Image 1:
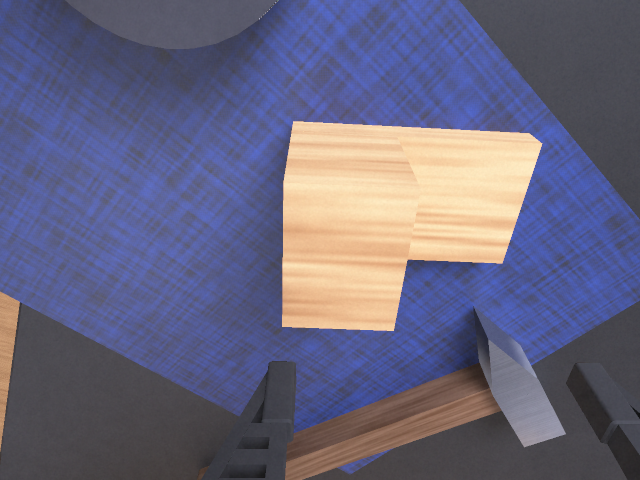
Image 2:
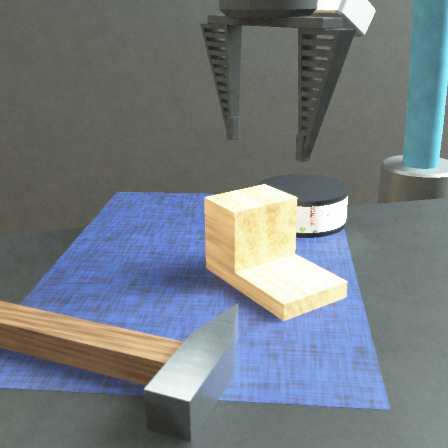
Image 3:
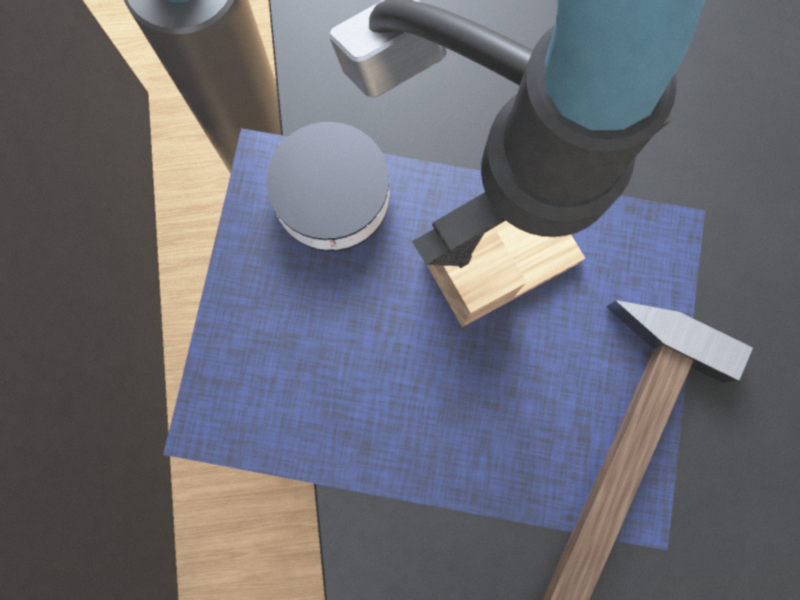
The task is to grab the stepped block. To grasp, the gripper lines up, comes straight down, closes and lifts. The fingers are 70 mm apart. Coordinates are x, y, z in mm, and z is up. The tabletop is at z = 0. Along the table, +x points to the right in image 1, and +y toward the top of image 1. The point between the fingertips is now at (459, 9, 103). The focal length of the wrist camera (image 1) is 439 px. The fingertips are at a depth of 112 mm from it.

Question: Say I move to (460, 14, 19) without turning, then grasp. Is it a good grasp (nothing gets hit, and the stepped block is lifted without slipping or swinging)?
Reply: No

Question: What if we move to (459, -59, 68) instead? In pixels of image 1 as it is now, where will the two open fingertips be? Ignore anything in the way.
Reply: (304, 419) and (476, 420)

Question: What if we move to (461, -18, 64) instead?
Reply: (309, 339) and (501, 340)

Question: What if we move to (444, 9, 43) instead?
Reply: (264, 244) and (452, 245)

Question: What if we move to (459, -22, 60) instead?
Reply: (303, 338) and (488, 339)

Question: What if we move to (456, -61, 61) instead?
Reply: (298, 406) and (464, 407)

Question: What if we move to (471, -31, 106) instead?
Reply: (339, 469) and (573, 470)
